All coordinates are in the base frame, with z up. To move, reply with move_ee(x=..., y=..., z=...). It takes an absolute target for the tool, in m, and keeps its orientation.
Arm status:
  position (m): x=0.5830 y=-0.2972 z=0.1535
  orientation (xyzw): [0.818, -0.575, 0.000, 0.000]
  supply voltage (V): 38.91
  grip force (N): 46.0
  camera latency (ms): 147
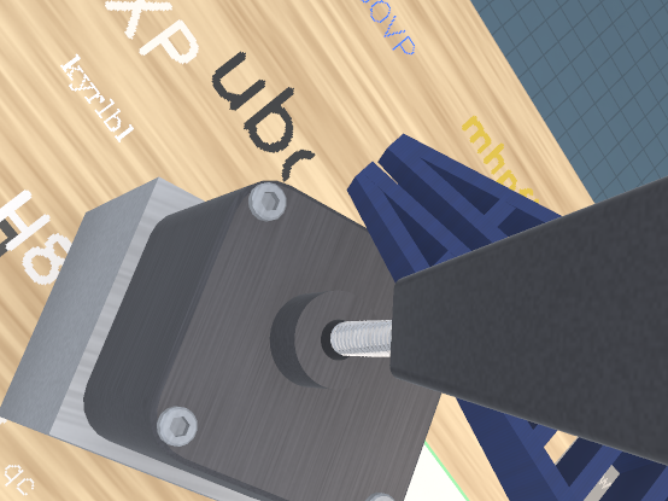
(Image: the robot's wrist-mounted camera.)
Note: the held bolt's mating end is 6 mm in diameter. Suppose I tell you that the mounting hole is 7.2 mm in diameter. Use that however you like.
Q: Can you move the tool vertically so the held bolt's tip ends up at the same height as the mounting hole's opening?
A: move_ee(x=0.5830, y=-0.2972, z=0.1524)
